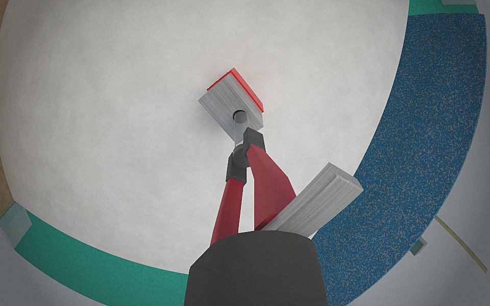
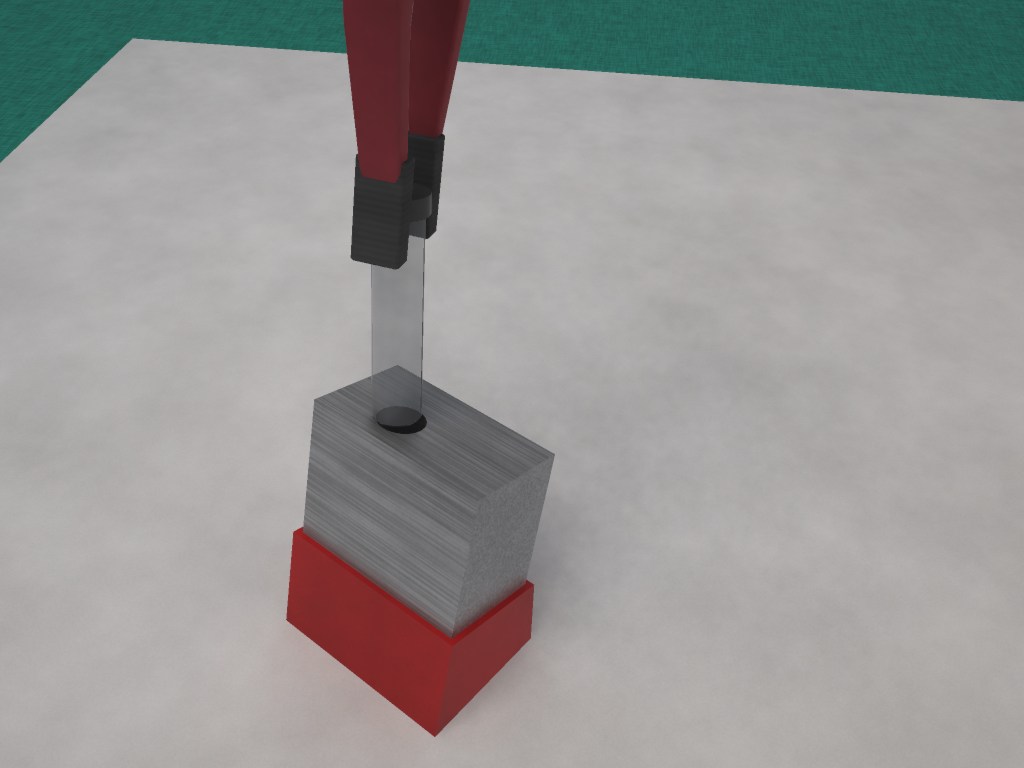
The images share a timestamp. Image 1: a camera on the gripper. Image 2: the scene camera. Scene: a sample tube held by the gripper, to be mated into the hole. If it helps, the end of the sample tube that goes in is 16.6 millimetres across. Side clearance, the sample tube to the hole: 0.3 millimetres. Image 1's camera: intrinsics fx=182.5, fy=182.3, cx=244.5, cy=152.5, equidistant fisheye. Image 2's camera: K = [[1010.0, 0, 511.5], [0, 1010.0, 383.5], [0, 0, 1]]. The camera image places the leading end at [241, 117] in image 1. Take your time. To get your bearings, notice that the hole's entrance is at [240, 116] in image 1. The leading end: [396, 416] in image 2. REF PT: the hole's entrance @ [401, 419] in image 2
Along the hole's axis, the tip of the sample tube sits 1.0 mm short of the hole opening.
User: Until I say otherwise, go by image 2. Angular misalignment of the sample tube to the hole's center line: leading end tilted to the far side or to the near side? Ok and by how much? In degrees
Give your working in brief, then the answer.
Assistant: If it were straight, the sample tube would be seen about 58° from end-on
It's seen about 61° from end-on
Its rear end leans 61 - 58 = 3° to the far side, so its leading end points to the near side
Answer: near side, 3 degrees

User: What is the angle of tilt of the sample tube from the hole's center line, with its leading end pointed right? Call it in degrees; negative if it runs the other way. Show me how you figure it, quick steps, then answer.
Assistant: Leading end at [396, 416]
50 mm back along its center line: [397, 277]
If it were straight, that would be at [414, 281]
The difference has a component of 17.5 px left
At about 3.21 px/mm, that's 17.5 / 3.21 = 5.5 mm
Its rear end leans asin(5.5 / 50) = 6° that way, so its leading end points right
Answer: +6

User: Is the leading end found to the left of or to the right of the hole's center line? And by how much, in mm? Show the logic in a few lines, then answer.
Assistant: Leading end at [396, 416], hole at [401, 419]
Gap along the axis ≈ 1.0 mm
Pushed straight in, it lands at [396, 418]
Its miss has a component of 5.1 px left
Scale that way ≈ 2.98 px/mm
Offset = 5.1 / 2.98 = 1.7 mm
Answer: left, 1.7 mm
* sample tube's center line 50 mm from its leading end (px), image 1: [243, 140]
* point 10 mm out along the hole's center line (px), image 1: [239, 119]
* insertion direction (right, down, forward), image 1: [0.04, -0.53, 0.85]
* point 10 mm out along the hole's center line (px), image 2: [404, 394]
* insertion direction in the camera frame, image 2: [-0.17, 0.86, 0.49]
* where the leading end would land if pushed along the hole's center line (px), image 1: [241, 117]

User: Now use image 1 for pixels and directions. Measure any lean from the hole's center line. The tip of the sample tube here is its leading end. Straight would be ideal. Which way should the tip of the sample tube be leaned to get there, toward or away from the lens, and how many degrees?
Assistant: Away from the lens, 3°

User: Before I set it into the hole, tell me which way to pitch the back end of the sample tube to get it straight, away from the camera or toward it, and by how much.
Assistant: Toward the camera by 3°
